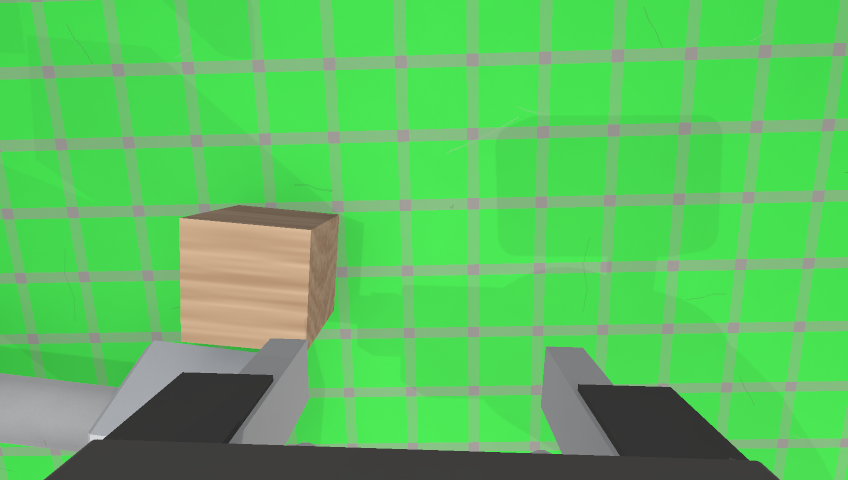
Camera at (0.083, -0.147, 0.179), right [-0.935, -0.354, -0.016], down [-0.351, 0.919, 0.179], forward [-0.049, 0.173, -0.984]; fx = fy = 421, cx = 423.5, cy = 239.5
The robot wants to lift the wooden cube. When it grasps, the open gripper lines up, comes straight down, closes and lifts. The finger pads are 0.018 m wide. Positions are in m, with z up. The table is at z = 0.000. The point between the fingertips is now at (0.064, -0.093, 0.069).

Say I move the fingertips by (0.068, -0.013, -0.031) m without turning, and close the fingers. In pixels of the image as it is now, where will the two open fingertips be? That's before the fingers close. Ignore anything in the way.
(157, 222) and (347, 227)

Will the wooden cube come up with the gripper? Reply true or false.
true
